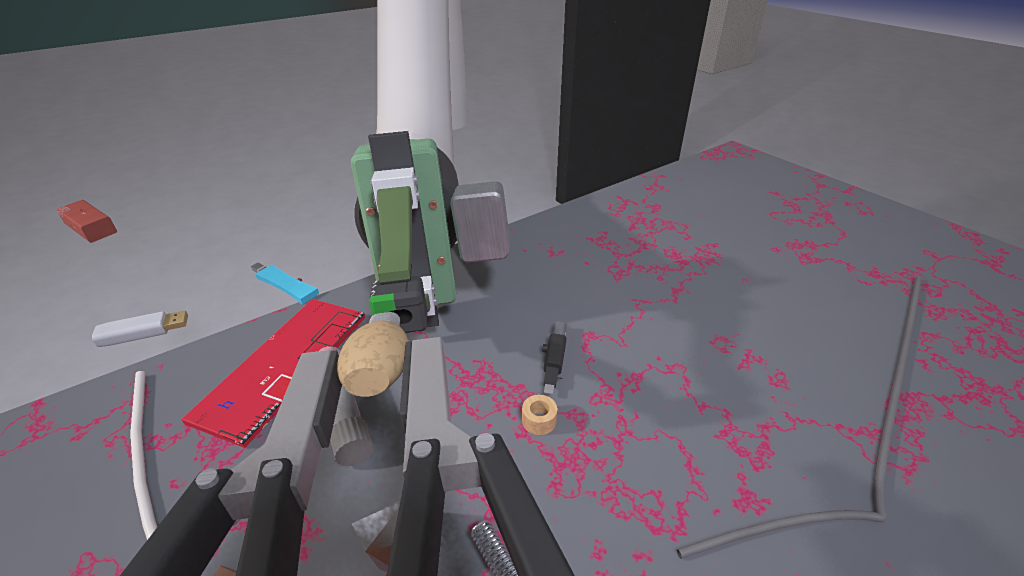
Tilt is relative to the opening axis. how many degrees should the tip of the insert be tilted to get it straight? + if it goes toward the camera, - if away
+6°
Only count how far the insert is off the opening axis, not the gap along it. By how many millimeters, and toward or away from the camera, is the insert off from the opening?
13.5 mm toward the camera.
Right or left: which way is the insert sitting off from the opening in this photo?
left
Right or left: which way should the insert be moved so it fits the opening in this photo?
right
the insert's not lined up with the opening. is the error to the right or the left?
to the left
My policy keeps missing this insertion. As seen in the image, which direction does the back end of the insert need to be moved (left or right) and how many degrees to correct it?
Right, 3 degrees
